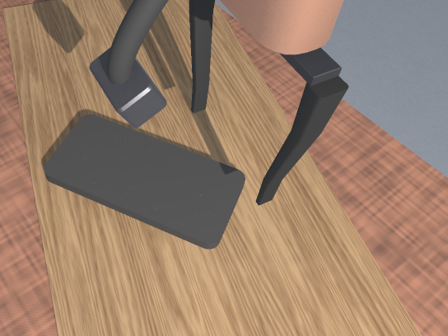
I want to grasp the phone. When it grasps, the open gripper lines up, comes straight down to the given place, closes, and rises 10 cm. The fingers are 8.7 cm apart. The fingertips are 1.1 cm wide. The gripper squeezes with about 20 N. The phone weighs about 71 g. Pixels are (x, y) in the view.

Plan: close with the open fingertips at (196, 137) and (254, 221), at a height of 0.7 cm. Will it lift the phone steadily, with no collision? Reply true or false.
false
